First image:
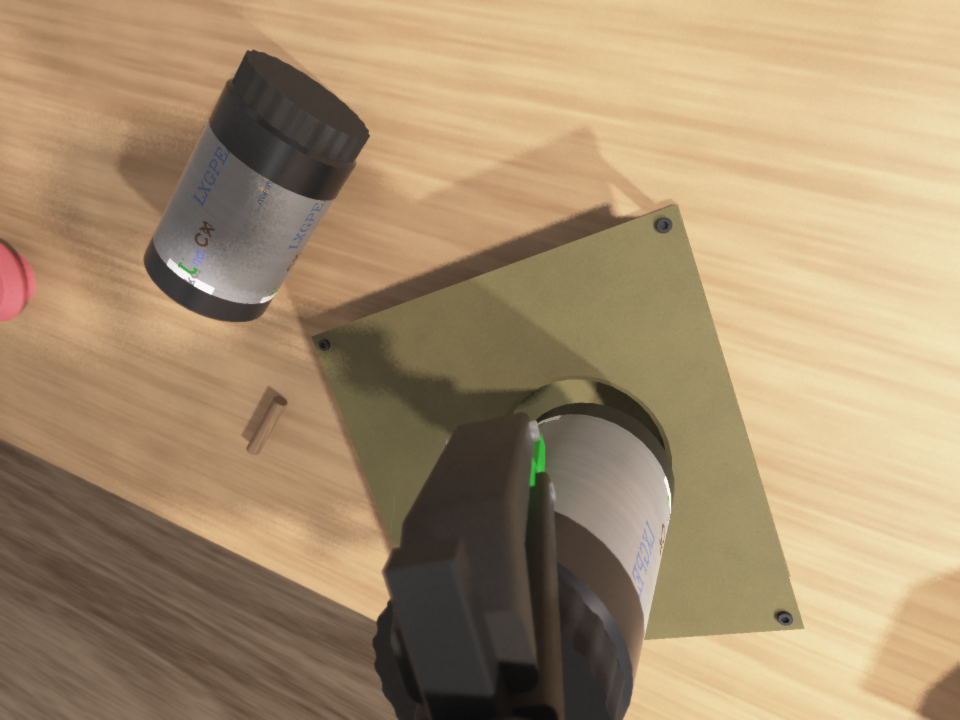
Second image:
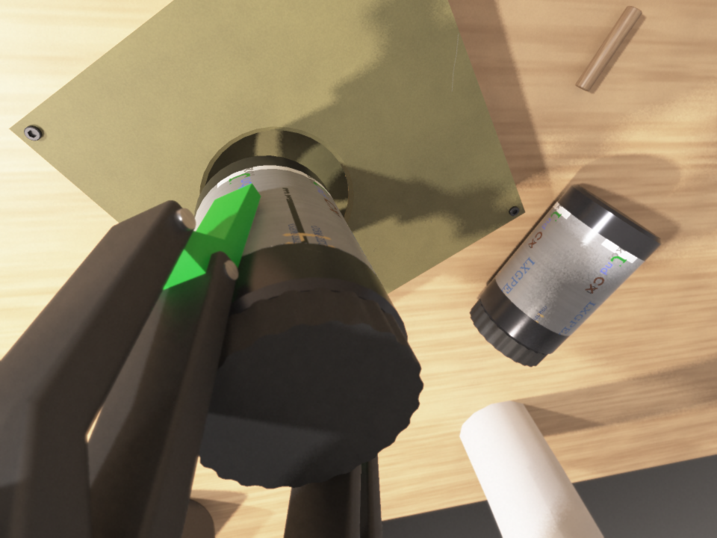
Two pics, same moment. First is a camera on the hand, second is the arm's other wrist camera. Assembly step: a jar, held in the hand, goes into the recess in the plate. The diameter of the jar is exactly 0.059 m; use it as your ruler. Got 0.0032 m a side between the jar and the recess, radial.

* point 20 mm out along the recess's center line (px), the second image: [283, 224]

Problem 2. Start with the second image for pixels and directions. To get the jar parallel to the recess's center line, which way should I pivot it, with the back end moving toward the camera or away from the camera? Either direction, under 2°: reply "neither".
away
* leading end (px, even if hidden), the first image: [592, 475]
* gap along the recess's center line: 13.4 mm
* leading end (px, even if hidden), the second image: [266, 221]
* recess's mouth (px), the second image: [279, 202]
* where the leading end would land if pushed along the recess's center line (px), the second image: [265, 206]
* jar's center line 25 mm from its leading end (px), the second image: [273, 249]
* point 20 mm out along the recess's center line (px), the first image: [570, 480]
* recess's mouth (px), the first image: [580, 459]
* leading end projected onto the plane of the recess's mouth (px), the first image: [597, 460]
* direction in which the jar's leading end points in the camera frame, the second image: [-0.27, -0.52, 0.81]
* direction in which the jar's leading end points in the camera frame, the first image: [0.40, -0.27, 0.87]

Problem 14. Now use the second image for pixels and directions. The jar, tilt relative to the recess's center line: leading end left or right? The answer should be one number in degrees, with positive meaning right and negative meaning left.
-4

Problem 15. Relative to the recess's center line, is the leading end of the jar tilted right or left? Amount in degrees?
4° left
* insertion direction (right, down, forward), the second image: [-0.21, -0.57, 0.79]

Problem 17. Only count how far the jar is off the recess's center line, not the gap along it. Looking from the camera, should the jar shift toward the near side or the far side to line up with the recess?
Near side
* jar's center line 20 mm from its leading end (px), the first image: [579, 501]

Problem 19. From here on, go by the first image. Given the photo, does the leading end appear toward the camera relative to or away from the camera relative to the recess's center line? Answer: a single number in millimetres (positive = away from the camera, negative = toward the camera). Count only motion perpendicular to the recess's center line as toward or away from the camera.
-2.2

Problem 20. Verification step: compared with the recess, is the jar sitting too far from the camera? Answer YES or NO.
NO
